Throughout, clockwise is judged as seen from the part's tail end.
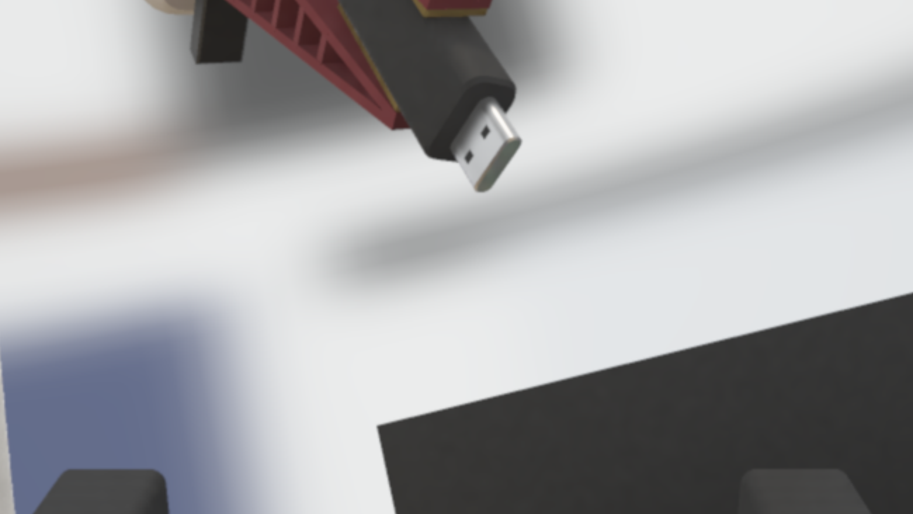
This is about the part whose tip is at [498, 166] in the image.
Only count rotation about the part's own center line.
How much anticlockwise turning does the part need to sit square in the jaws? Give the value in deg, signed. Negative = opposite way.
-15.1

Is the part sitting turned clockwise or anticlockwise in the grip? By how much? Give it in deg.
Anticlockwise, 15.1°
